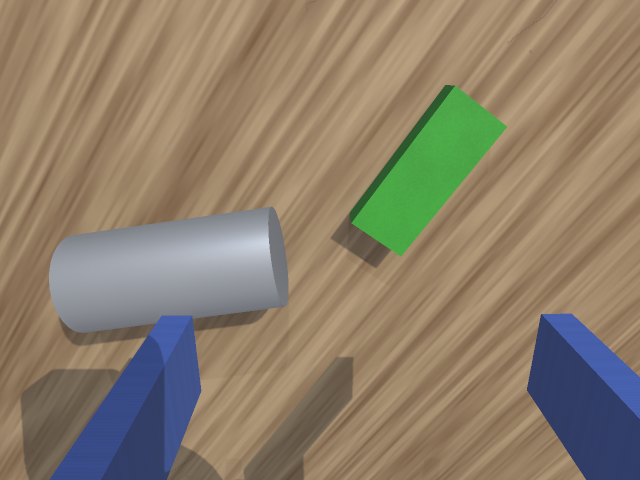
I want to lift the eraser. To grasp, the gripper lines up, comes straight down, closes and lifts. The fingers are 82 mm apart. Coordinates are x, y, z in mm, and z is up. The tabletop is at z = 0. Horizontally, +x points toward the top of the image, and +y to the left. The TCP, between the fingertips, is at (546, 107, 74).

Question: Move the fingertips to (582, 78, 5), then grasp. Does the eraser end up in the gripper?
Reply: Yes.

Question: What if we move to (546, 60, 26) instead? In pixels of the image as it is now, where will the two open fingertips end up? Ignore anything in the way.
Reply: (368, 271) and (602, 270)

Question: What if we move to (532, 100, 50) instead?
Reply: (246, 343) and (510, 342)

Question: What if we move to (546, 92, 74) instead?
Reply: (257, 351) and (590, 350)

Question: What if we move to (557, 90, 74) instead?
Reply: (264, 311) and (610, 309)
